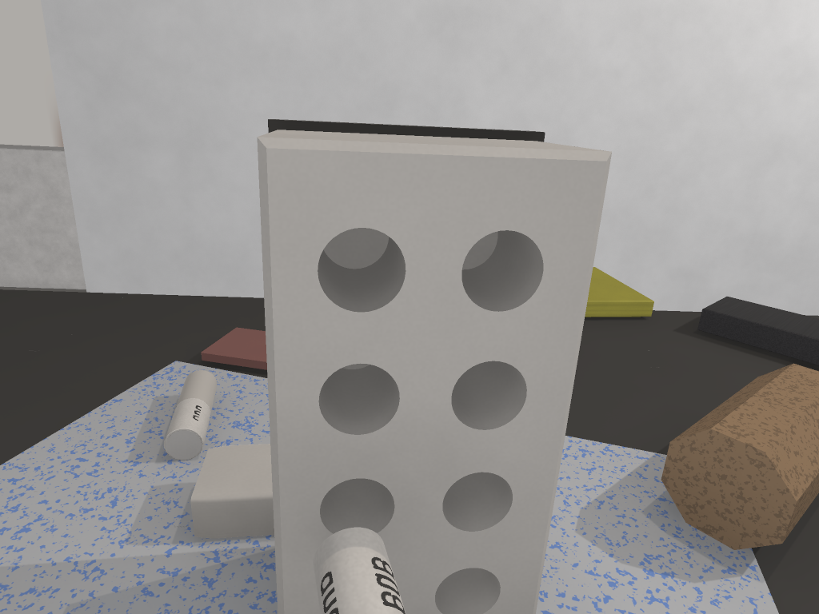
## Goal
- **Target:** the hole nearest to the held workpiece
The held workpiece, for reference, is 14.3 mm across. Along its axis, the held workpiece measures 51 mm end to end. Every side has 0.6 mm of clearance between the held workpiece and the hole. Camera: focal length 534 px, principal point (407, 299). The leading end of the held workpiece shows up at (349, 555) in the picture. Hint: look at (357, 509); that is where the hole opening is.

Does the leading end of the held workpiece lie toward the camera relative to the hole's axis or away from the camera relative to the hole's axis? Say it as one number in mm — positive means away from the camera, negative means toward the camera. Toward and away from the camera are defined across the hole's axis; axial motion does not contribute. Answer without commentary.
4.7
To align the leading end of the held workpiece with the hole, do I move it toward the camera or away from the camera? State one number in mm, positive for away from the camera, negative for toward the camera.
-4.7
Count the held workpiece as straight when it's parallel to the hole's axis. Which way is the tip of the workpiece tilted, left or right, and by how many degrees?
Left, 8 degrees
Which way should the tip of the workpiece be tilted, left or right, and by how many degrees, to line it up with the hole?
Right, 8 degrees
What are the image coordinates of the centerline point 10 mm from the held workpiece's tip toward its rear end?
(358, 597)
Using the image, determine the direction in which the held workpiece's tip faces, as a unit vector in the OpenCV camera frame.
[-0.27, -0.33, 0.90]
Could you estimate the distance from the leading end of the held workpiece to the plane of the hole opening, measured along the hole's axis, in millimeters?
7.3 mm
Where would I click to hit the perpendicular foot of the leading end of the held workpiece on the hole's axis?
(359, 535)
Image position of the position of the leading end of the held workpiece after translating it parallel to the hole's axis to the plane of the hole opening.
(348, 528)
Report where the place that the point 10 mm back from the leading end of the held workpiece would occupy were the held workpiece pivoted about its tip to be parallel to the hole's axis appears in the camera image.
(351, 598)
